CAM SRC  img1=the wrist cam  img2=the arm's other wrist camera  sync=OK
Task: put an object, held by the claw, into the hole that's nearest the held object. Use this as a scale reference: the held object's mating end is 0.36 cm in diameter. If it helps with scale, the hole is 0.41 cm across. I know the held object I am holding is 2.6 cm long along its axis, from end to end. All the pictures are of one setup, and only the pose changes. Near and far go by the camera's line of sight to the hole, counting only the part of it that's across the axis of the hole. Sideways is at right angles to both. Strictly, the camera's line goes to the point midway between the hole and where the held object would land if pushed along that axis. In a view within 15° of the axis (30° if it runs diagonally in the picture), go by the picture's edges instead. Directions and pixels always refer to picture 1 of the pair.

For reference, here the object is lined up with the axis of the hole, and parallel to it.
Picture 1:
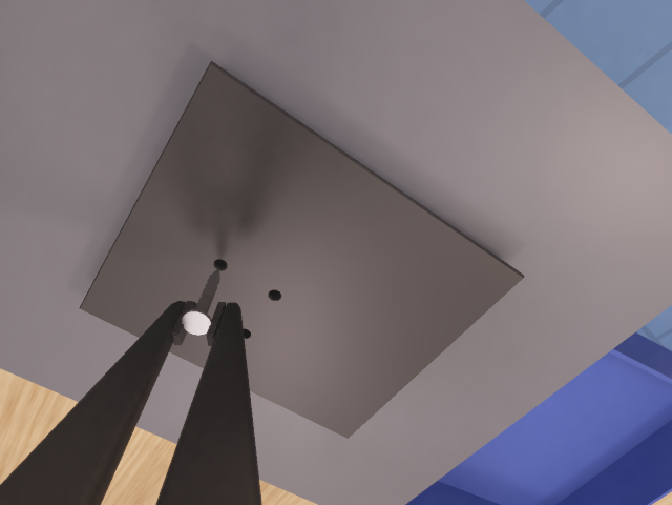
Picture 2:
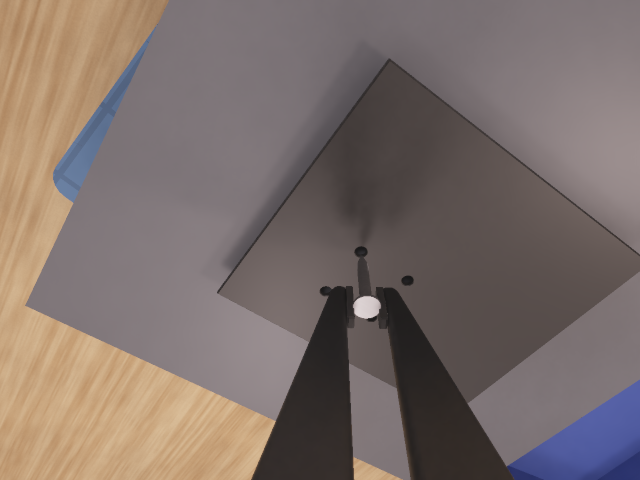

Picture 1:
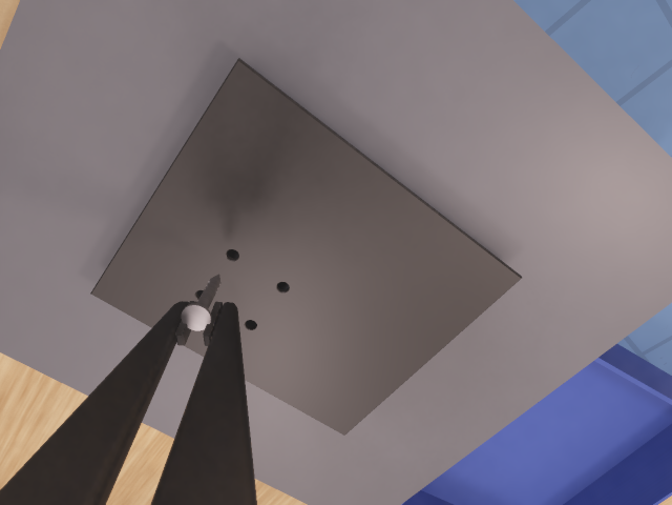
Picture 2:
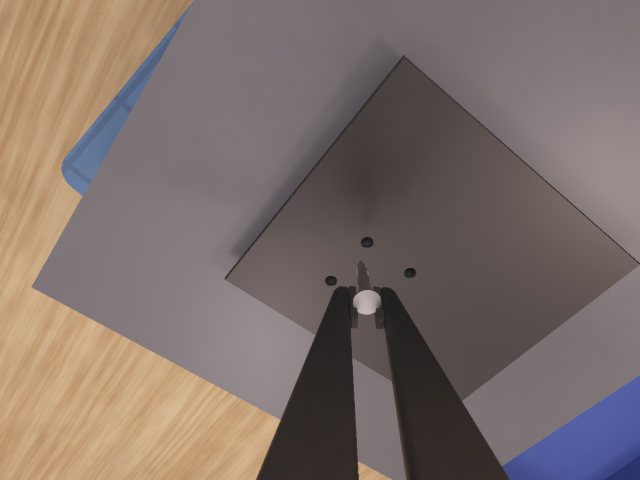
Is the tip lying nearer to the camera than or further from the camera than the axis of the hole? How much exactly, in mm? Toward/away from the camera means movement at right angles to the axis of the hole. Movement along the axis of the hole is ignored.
Further, 3 mm
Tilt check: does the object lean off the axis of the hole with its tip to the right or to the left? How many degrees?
Right, 2 deg
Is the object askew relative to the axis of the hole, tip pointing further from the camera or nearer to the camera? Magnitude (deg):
Further, 5 deg
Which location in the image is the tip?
[219, 274]
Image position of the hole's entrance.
[232, 255]
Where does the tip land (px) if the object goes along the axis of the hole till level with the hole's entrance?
[225, 261]

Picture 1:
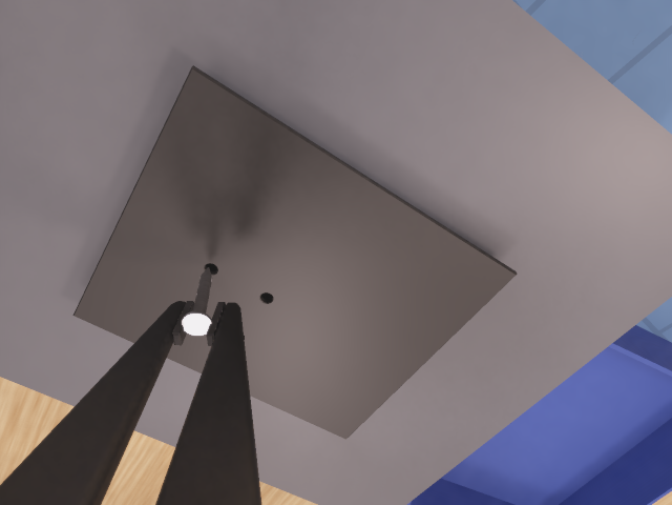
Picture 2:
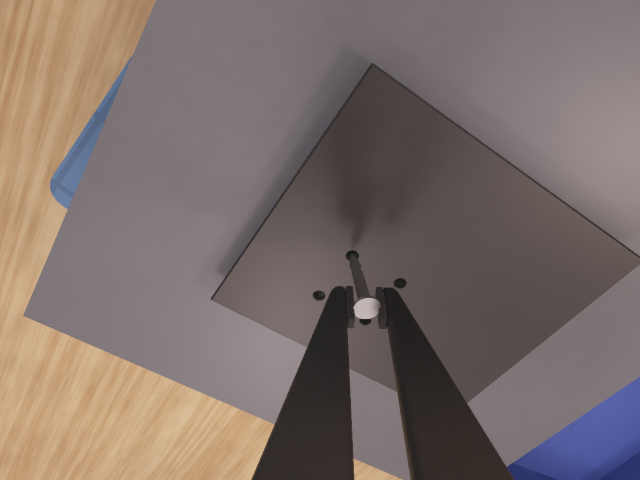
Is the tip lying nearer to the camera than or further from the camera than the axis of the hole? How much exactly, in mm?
Nearer, 2 mm
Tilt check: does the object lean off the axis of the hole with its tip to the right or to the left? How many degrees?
Left, 7 deg
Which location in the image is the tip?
[208, 267]
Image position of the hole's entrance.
[211, 269]
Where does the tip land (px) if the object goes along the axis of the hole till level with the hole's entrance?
[209, 264]
